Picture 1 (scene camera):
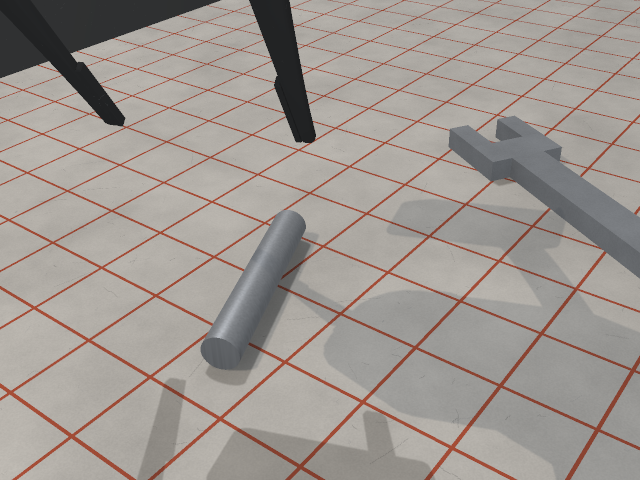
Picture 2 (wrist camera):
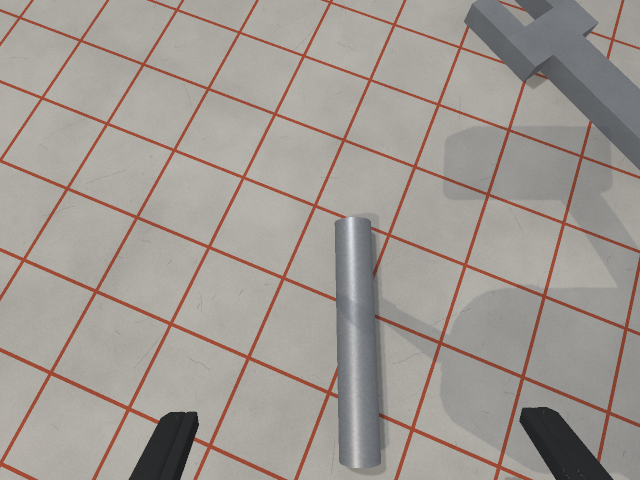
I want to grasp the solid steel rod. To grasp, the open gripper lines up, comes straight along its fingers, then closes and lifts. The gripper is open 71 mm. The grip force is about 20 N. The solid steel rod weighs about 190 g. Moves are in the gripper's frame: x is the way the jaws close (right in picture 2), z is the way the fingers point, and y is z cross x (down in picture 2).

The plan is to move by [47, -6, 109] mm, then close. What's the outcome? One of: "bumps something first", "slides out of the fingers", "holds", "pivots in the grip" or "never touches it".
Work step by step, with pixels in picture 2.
Open fingertips: [358, 227] and [506, 227]
Their height above the table: 8 mm
Way in: a finger hits the solid steel rod at [355, 239].
Answer: bumps something first

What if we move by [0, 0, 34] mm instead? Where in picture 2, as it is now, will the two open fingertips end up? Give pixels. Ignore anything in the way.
[229, 329] and [464, 326]

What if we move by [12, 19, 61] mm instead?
[280, 331] and [463, 329]
